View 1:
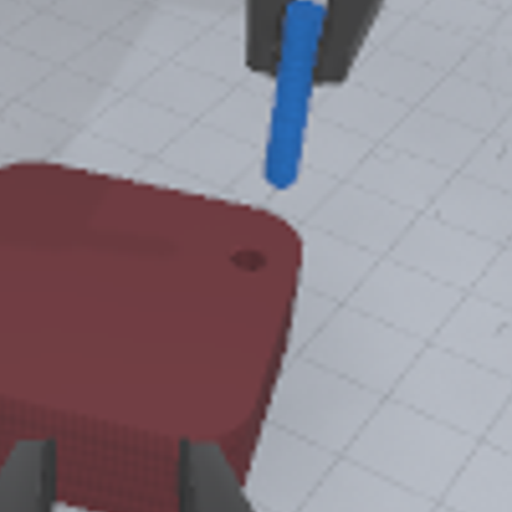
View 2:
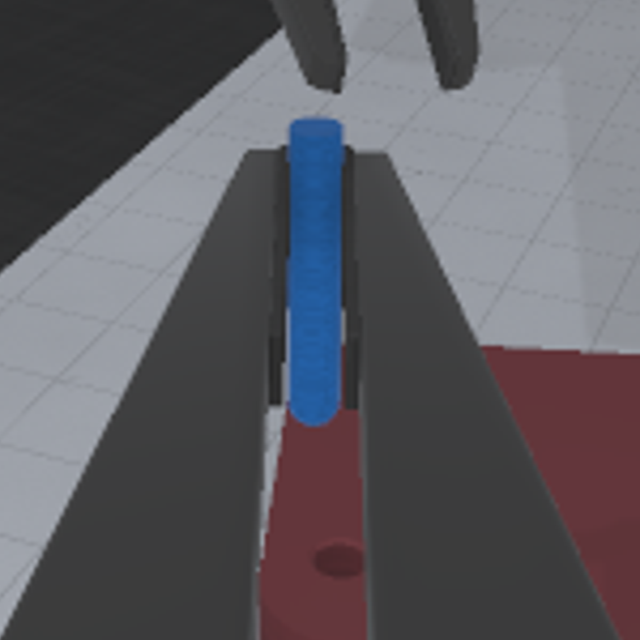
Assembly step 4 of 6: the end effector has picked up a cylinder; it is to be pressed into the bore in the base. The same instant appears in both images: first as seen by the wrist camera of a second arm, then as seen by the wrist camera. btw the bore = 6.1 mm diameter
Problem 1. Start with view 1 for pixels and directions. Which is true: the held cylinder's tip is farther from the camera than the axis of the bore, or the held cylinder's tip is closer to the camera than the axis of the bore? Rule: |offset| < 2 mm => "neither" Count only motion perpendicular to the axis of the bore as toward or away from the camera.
neither
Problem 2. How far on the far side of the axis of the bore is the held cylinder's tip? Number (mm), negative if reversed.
-1
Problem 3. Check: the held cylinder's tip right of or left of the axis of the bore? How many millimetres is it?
3 mm right
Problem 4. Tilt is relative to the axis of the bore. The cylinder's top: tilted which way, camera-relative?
Toward the camera.
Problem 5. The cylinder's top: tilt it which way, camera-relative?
Away from the camera.
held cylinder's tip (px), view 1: (278, 185)
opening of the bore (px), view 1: (249, 257)
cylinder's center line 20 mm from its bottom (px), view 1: (293, 88)
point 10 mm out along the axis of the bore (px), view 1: (255, 212)
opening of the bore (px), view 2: (340, 557)
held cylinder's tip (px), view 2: (313, 422)
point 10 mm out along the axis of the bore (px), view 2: (342, 481)
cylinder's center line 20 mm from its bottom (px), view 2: (315, 256)
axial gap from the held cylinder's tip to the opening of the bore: 17 mm
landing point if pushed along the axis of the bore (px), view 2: (311, 553)
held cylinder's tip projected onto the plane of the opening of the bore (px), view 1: (267, 262)
